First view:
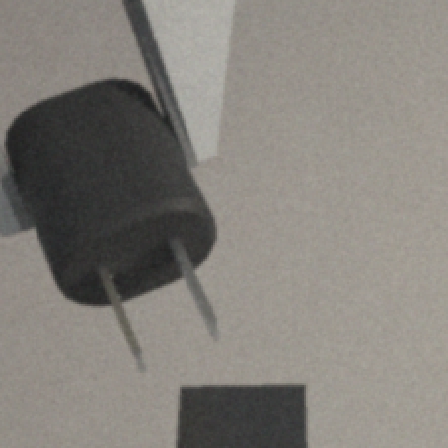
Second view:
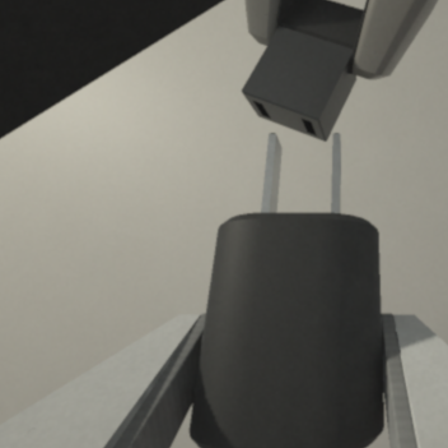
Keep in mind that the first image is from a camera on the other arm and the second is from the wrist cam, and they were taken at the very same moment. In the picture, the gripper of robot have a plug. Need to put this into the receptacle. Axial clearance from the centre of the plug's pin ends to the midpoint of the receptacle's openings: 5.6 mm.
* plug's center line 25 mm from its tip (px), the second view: [299, 263]
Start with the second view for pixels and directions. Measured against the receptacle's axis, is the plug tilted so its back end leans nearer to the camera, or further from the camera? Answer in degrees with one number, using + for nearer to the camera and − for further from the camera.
13
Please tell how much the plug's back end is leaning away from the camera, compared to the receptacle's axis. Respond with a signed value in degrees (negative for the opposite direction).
-13
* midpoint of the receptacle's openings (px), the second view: [285, 118]
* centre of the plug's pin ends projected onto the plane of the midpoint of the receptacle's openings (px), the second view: [317, 116]
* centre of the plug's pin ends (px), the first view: [179, 348]
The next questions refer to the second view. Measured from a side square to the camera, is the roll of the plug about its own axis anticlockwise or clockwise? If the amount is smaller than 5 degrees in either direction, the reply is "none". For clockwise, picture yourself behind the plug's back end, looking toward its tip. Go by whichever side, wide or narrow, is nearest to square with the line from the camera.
anticlockwise
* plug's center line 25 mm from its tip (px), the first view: [127, 231]
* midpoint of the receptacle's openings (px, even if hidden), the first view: [244, 401]
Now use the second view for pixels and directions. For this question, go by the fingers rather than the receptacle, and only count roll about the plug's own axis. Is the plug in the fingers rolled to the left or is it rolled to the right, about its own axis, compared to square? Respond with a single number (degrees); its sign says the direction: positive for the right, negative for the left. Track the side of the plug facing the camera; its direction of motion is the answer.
0
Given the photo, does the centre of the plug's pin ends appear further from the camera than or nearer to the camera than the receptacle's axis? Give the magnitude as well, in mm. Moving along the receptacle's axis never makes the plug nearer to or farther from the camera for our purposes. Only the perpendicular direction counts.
nearer, 10.9 mm
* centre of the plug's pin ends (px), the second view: [306, 139]
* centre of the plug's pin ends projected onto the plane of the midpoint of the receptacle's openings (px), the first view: [177, 379]
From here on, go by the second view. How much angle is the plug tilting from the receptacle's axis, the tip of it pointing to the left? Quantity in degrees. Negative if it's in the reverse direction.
20
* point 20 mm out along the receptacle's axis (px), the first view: [246, 300]
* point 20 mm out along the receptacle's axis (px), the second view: [245, 193]
